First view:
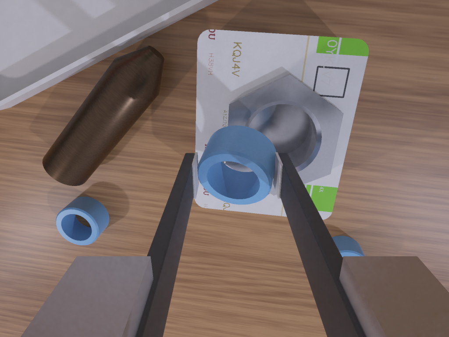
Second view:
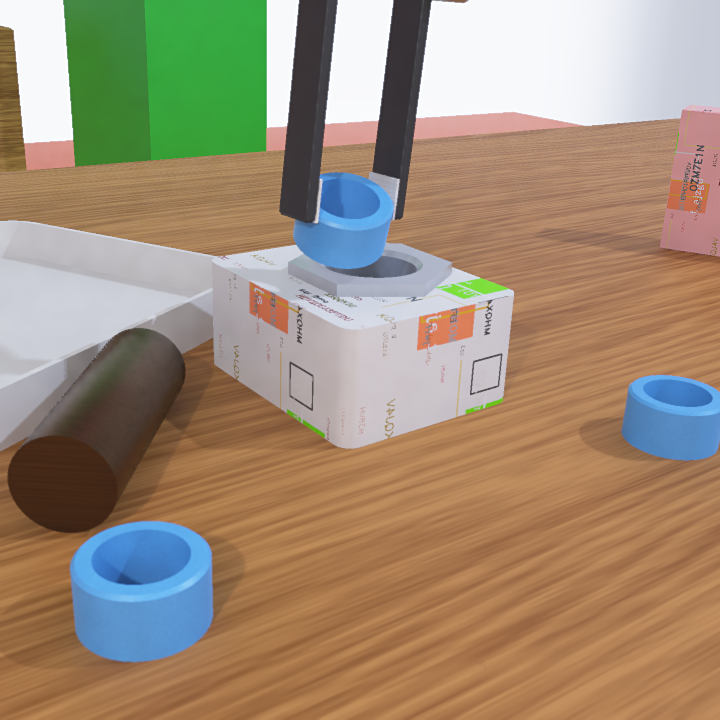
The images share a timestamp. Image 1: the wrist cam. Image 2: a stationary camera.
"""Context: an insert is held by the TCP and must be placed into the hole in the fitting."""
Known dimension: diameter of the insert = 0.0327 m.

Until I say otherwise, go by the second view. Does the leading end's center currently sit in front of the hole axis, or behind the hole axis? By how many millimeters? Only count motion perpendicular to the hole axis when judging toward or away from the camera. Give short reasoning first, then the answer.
The second view: leading end at (339, 238), hole at (371, 262)
The first view: leading end at (241, 154), hole at (281, 140)
Let g be the gap along the axis, d the offset away from the second view's camera, and s the offset to the right in the second view
s ≈ -11.9 mm
In the second view it looks 7.7 mm out along the axis: 0.96 g + 0.28 d = 7.7
In the first view it looks -19.0 mm across the axis (right is positive): 0.82 d + 0.57 s = -19.0
Solving: g = 12.4 mm, d = -14.9 mm
Answer: 14.9 mm in front
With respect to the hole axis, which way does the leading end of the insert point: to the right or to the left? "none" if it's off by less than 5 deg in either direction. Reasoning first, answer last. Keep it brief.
Leading end at (339, 238)
10 mm back along its center line: (343, 215)
If it were straight, that would be at (340, 210)
The difference has a component of 3.8 px to the right
At about 2.88 px/mm, that's 3.8 / 2.88 = 1.3 mm
Its back end leans asin(1.3 / 10) = 7° that way, so its leading end points to the left
Answer: Left
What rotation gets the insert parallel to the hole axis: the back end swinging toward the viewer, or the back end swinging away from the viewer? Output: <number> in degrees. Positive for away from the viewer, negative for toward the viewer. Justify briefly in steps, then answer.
If it were straight, the insert would be seen about 75° from end-on
It's seen about 53° from end-on
Its back end leans 75 - 53 = 22° toward the viewer, so its leading end points away from the viewer
Answer: 22
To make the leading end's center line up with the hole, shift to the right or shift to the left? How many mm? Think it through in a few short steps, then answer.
Leading end at (339, 238), hole at (371, 262)
Gap along the axis ≈ 12.5 mm
Pushed straight in, it lands at (338, 272)
Its miss has a component of 32.7 px to the left
Scale that way ≈ 2.74 px/mm
Offset = 32.7 / 2.74 = 11.9 mm
Answer: 11.9 mm right
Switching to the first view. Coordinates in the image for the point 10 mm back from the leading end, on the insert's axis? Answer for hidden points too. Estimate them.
(236, 169)
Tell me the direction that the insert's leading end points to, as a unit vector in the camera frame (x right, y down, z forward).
[0.24, -0.69, 0.68]
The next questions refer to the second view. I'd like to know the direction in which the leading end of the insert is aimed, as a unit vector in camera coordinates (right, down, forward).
[-0.17, 0.70, 0.69]
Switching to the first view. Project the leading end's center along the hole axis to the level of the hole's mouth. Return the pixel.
(242, 145)
